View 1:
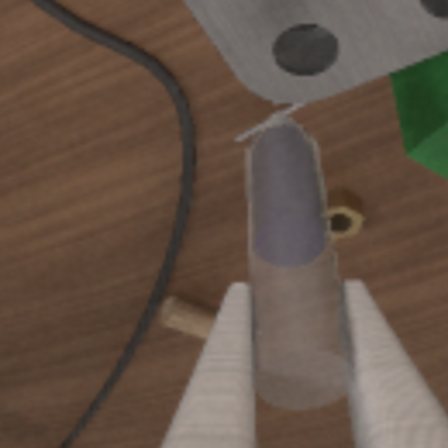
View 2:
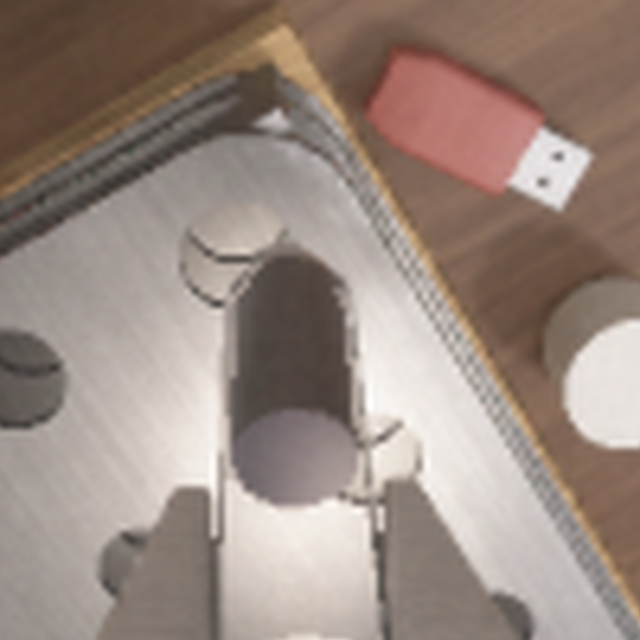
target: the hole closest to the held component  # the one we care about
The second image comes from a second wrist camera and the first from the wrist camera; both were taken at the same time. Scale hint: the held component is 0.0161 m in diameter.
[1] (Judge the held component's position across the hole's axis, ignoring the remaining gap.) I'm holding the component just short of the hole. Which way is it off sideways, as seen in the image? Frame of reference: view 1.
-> Left.

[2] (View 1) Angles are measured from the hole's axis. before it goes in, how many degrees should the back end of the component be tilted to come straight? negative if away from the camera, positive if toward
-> -10°

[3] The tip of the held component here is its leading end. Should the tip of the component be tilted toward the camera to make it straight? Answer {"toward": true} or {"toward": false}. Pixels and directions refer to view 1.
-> {"toward": true}

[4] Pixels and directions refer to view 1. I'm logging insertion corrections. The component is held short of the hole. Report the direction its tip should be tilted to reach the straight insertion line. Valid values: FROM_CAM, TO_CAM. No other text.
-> TO_CAM

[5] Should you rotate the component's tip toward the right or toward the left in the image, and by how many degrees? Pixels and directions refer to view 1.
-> Toward the right, 2°

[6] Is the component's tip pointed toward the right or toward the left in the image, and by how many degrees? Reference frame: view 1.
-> Toward the left, 2°

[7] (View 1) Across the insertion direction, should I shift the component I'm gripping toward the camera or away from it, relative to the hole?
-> I should shift it toward the camera.

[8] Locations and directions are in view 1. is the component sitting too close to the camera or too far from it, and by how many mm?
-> too far from the camera, 6 mm

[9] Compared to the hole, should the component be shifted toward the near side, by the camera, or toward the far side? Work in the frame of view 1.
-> Toward the near side, 6 mm.
